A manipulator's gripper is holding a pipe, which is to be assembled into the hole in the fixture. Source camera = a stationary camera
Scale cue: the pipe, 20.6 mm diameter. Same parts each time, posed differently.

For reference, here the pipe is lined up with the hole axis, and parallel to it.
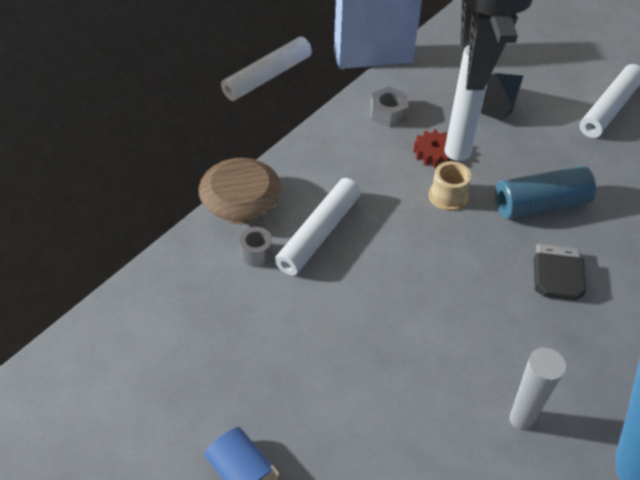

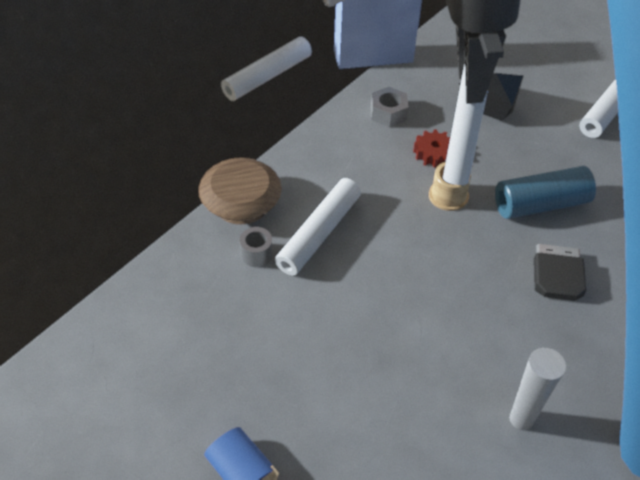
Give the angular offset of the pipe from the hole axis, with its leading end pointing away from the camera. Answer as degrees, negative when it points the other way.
-21.9
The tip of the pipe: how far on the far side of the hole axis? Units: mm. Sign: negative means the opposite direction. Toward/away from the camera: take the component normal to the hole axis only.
-9.7
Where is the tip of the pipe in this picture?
(456, 179)
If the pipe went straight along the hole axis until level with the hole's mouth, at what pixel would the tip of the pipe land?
(455, 183)

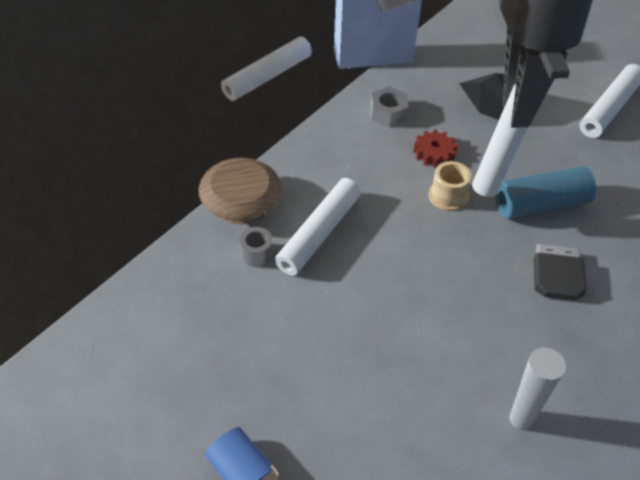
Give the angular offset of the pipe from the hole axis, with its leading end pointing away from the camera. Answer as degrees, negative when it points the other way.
-4.3
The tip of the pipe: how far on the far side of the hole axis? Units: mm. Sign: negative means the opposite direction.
-20.0
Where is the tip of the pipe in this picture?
(485, 187)
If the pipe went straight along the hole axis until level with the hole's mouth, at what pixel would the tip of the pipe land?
(482, 198)

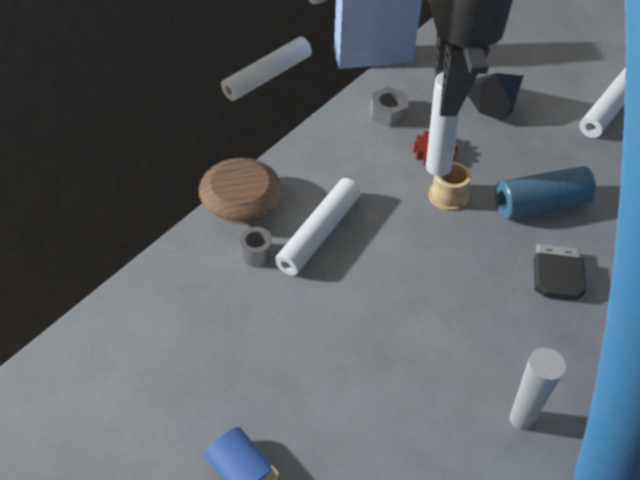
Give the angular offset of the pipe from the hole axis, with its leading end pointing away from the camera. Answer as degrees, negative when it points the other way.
5.2
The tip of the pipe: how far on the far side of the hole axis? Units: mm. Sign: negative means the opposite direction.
4.6
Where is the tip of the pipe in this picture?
(438, 166)
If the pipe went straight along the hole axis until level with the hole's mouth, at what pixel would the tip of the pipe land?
(438, 167)

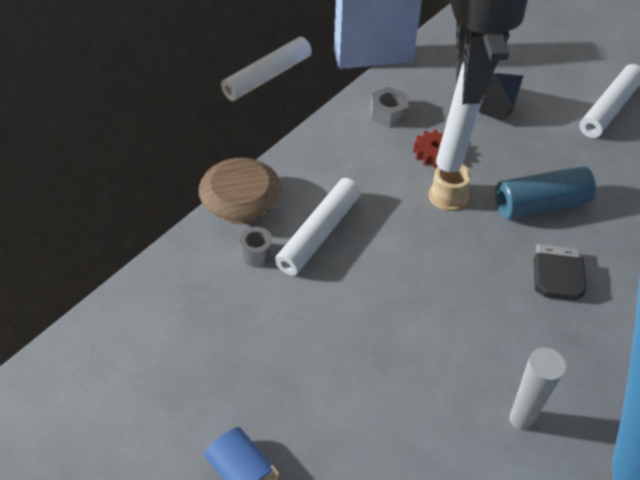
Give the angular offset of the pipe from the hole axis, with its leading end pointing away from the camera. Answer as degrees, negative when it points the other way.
-1.3
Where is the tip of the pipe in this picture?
(449, 163)
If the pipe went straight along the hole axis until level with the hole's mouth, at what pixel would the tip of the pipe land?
(447, 173)

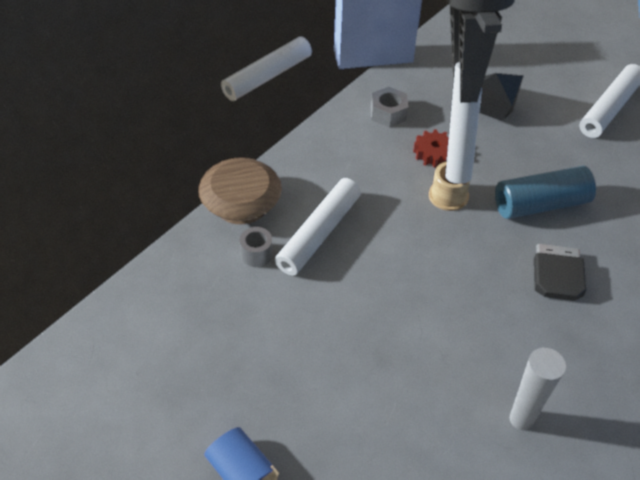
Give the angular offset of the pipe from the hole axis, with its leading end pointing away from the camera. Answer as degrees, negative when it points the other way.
-12.2
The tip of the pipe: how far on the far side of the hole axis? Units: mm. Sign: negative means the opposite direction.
-6.7
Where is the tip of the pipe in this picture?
(459, 176)
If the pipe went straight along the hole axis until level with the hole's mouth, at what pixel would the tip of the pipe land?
(458, 181)

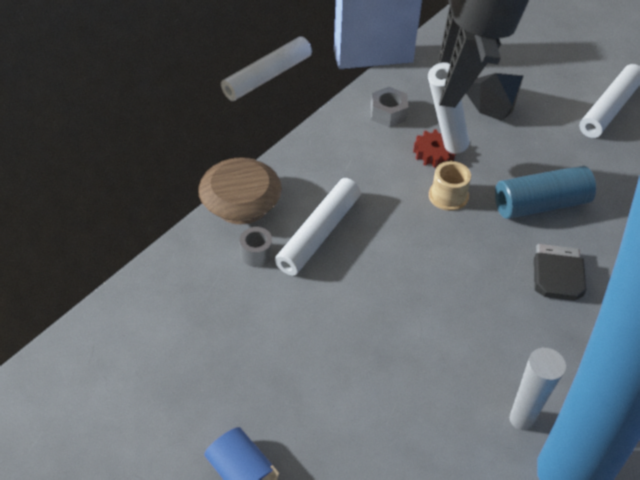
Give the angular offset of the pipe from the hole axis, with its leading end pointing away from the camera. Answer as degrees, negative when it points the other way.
17.1
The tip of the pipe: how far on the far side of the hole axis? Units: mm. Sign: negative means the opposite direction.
33.0
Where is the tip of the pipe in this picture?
(456, 142)
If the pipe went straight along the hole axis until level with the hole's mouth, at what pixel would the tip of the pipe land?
(456, 146)
